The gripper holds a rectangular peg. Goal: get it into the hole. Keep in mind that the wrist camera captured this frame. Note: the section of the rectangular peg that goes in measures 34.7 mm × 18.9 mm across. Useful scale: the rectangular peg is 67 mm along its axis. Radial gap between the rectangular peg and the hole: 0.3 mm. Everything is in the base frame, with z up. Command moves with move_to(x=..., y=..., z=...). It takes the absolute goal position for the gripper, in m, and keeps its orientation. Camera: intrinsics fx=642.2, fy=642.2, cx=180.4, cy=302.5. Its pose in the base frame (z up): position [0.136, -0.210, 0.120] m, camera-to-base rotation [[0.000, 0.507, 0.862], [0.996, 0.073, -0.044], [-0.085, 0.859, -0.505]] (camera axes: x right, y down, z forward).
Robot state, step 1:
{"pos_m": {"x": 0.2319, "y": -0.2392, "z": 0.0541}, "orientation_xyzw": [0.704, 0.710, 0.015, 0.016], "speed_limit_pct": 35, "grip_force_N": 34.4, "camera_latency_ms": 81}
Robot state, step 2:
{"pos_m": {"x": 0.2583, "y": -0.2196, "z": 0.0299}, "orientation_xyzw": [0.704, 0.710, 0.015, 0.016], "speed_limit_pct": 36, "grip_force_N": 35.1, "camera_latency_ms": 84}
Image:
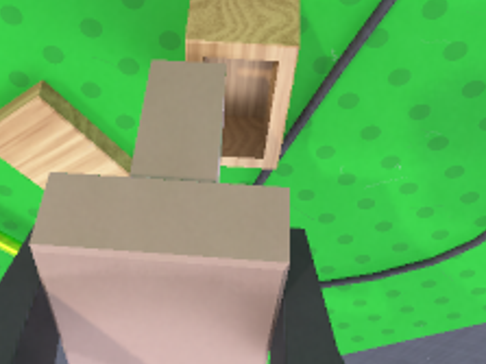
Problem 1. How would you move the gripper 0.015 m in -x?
move_to(x=0.2433, y=-0.2196, z=0.0299)
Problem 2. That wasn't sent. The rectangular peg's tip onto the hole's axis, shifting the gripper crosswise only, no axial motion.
move_to(x=0.2599, y=-0.2069, z=0.0299)
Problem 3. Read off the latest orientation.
[0.704, 0.710, 0.015, 0.016]
